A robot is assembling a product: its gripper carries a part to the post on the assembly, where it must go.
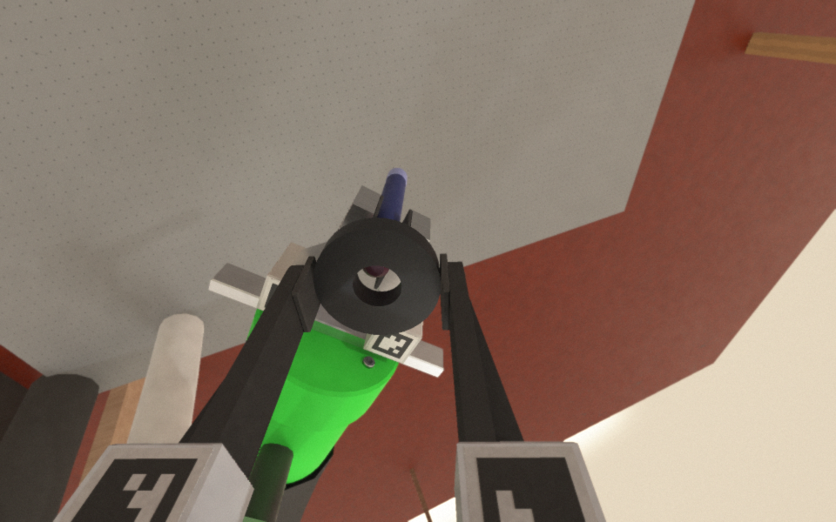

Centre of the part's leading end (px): (380,272)
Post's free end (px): (374,268)
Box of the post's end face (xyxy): [365, 260, 384, 276]
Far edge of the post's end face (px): (373,275)
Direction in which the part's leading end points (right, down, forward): [0.02, -0.50, 0.87]
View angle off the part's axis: 32°
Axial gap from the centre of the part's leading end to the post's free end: 0.2 cm
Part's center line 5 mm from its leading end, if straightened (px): (378,282)
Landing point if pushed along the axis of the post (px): (381,268)

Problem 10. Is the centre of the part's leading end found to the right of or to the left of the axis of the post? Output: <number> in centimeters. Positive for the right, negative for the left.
0.2
